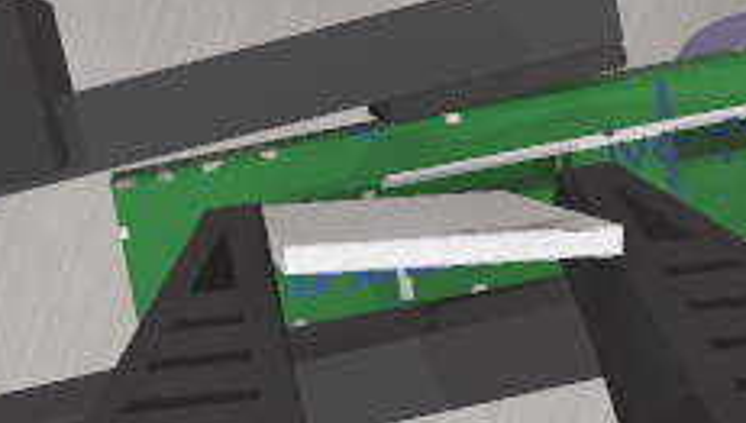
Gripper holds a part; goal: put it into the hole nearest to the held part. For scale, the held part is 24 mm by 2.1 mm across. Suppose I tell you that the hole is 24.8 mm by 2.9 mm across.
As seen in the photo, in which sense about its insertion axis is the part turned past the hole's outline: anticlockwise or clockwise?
clockwise
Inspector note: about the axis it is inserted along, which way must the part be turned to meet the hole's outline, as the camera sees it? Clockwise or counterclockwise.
counterclockwise
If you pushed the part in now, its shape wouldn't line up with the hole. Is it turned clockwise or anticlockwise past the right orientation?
It's turned clockwise past it.
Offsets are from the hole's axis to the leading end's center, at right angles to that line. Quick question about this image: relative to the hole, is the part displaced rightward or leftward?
It's displaced leftward.
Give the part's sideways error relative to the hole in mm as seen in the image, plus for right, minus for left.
-6.5 mm
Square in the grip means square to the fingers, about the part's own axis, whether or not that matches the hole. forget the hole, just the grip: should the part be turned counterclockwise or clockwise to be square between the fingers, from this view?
counterclockwise
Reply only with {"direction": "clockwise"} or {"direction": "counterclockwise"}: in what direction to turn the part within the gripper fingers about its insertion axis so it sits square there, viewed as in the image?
{"direction": "counterclockwise"}
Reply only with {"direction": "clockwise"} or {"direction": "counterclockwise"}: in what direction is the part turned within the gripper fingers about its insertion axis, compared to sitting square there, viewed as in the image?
{"direction": "clockwise"}
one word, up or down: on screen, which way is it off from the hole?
down
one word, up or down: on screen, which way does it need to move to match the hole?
up
